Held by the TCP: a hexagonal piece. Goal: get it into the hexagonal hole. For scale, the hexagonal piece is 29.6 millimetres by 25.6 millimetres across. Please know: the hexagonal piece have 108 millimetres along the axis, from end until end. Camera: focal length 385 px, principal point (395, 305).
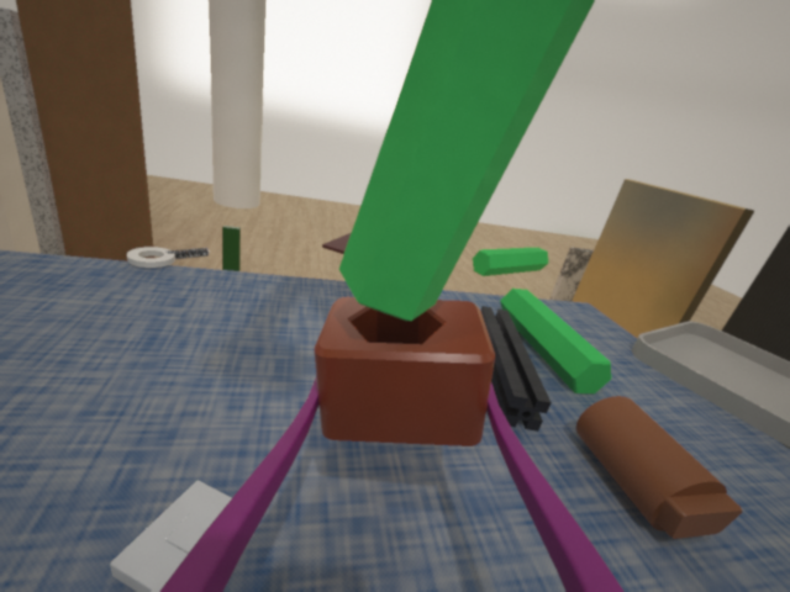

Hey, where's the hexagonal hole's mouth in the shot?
(396, 320)
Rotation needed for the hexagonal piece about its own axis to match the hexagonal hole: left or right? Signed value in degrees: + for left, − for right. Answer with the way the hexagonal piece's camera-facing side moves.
1
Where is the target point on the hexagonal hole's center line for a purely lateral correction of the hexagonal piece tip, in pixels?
(397, 280)
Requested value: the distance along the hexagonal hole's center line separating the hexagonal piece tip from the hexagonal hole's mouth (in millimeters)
13.8 mm
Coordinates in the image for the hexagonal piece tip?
(386, 290)
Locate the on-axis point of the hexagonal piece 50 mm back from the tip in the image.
(464, 110)
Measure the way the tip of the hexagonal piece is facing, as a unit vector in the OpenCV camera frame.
[-0.36, 0.78, 0.51]
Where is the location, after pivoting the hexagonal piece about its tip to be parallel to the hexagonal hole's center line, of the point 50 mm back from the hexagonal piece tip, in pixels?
(387, 92)
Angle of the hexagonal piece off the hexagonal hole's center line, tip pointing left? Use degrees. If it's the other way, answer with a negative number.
20
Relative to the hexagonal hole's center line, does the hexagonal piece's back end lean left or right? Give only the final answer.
right
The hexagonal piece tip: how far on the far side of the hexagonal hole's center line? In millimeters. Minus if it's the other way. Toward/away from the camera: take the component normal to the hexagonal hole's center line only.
-7.4
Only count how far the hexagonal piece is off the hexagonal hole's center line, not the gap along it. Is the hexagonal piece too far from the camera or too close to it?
Too close to the camera, by 7.4 mm.
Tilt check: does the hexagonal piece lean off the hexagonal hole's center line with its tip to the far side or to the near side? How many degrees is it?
far side, 6 degrees
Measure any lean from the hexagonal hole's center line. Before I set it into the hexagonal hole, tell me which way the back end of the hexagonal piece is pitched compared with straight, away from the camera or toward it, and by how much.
Toward the camera by 6°
